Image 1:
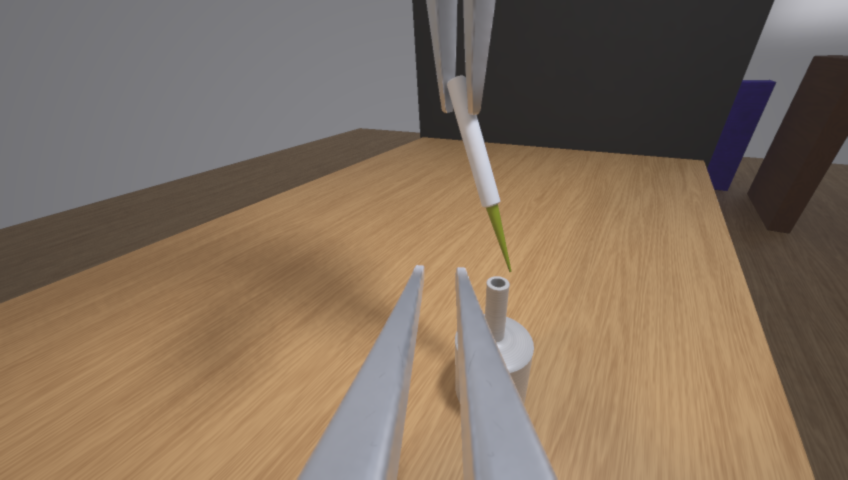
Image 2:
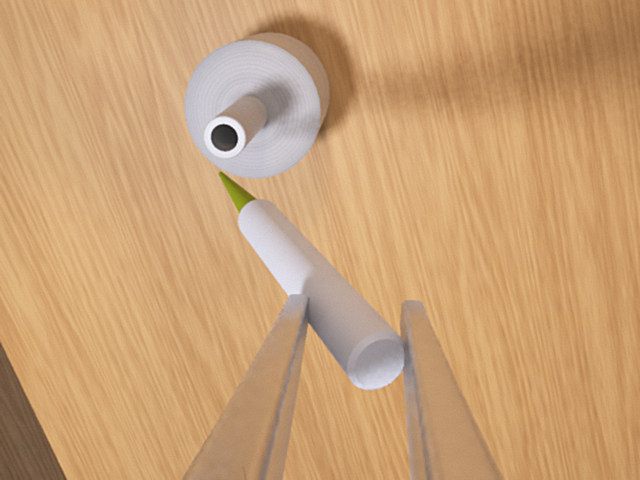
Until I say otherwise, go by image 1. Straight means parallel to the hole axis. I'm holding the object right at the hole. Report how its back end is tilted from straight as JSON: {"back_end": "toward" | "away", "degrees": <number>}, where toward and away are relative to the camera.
{"back_end": "away", "degrees": 16}
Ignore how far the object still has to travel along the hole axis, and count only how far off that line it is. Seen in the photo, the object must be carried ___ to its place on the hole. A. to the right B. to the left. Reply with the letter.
B
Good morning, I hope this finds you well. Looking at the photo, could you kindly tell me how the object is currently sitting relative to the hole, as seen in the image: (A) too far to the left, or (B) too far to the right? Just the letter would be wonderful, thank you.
B
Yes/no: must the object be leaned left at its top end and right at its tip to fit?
no
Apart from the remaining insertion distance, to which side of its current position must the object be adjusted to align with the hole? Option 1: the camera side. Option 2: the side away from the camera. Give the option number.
1
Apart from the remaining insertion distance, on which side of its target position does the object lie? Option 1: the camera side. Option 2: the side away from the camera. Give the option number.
2
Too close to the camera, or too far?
Too far.
